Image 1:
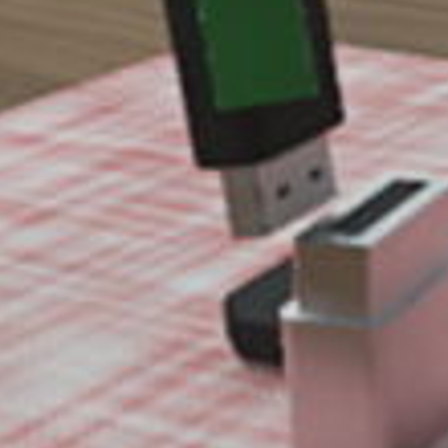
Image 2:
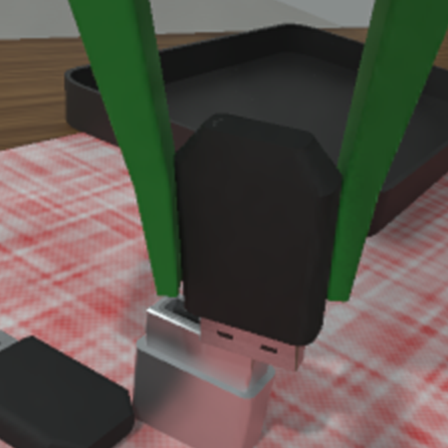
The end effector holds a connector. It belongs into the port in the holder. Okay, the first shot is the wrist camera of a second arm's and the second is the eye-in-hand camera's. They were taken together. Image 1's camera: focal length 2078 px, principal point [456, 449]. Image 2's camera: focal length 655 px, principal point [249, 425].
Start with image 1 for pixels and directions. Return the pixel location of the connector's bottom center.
[286, 218]
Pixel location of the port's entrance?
[378, 206]
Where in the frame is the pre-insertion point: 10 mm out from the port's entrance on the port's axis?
[374, 131]
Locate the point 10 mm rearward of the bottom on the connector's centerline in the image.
[272, 139]
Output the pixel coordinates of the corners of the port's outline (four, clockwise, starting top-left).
[317, 232], [395, 177], [434, 181], [359, 237]
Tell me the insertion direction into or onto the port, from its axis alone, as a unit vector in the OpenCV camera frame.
[0.03, 0.90, 0.43]
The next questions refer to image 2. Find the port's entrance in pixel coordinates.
[211, 321]
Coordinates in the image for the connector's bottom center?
[251, 350]
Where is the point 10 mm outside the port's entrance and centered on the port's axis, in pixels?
[217, 283]
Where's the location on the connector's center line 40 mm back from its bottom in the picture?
[256, 171]
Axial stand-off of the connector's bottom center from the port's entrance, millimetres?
2.1 mm
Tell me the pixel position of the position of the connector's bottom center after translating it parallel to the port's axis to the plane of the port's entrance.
[249, 358]
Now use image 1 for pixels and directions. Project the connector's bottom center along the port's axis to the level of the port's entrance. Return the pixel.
[288, 234]
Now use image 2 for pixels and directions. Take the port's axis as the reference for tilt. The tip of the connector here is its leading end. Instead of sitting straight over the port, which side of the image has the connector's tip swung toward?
Right
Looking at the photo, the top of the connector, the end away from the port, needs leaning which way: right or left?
right
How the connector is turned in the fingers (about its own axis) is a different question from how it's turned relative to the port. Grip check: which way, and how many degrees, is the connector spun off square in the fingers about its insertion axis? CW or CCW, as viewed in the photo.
CW 23°
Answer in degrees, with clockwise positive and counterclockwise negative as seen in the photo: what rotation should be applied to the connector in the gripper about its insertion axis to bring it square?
-23°
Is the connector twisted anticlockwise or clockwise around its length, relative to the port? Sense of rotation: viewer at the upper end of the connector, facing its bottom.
Anticlockwise
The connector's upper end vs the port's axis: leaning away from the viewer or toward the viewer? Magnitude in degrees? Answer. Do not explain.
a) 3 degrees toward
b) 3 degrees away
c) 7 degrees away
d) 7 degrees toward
d
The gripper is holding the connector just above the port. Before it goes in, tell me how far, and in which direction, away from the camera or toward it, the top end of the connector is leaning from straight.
7 degrees, toward the camera
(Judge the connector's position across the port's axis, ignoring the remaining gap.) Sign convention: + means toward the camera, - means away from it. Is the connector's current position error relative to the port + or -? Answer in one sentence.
The error is +.
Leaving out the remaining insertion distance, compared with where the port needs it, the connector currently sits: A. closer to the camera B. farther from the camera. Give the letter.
A
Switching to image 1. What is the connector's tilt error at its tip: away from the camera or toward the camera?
The tip is off by 8° toward the camera.
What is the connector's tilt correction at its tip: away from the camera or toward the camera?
The tip needs 8° away from the camera.
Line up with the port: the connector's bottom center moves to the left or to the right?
Right
